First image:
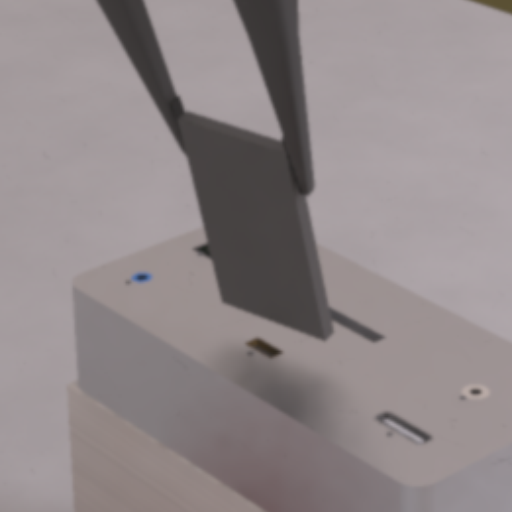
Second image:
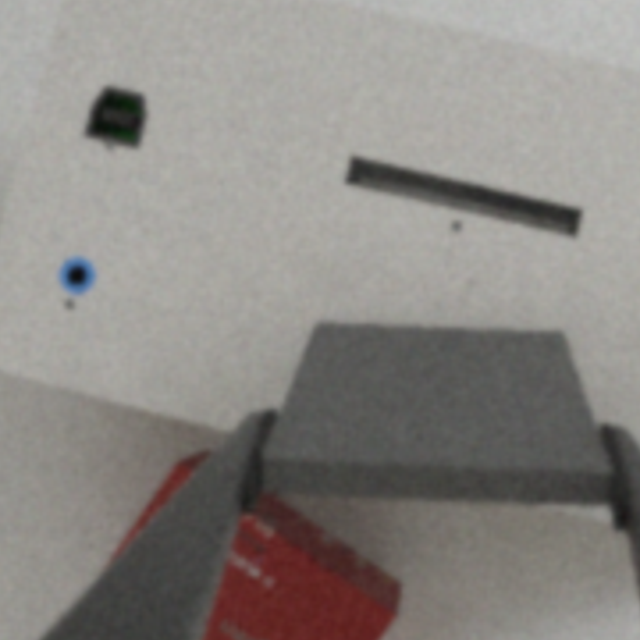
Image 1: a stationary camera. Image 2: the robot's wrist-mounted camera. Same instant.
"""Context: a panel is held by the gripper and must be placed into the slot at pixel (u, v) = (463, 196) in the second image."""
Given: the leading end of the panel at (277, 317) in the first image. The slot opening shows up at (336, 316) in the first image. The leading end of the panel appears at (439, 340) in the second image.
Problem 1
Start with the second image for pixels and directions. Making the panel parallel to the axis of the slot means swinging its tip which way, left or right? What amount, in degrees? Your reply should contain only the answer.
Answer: 0°

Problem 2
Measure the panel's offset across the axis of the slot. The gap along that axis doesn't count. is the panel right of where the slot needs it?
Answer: no

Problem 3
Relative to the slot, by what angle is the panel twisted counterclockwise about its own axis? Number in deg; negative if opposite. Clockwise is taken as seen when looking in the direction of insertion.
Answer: 11

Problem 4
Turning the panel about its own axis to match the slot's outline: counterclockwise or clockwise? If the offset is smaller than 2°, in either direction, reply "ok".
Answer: clockwise

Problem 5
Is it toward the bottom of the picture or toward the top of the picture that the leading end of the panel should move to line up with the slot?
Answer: up

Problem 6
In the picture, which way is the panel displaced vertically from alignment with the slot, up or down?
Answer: Down

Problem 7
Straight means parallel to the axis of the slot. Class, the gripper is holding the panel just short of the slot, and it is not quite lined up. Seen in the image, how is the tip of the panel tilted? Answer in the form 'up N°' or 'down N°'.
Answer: up 14°

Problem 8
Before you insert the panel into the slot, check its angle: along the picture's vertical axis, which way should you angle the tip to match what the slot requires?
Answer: Down
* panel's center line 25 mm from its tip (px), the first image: (263, 255)
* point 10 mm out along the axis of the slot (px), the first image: (336, 288)
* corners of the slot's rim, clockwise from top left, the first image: (287, 296), (300, 291), (386, 337), (374, 343)
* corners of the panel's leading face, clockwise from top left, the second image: (316, 321), (563, 331), (562, 357), (315, 348)
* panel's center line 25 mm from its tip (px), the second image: (438, 379)
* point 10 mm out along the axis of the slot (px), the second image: (464, 189)
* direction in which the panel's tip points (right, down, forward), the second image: [0.05, -0.14, 0.99]
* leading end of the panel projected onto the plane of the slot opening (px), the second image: (439, 340)
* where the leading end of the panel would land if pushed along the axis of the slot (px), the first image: (277, 345)

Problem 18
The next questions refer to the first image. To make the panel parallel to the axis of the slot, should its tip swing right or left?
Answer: left

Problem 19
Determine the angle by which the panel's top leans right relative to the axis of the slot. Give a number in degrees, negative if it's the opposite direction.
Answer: -9
